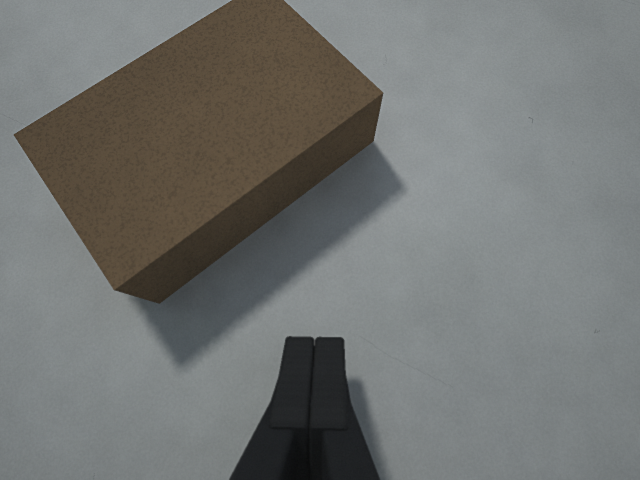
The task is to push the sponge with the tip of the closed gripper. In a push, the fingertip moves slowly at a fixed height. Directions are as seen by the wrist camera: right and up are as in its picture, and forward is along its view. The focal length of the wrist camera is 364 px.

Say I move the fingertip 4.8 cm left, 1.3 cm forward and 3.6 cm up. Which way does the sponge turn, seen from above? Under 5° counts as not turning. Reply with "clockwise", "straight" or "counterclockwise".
clockwise

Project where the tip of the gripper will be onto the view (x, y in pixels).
(159, 236)

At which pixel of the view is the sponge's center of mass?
(212, 138)

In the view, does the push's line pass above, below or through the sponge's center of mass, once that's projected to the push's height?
Below it
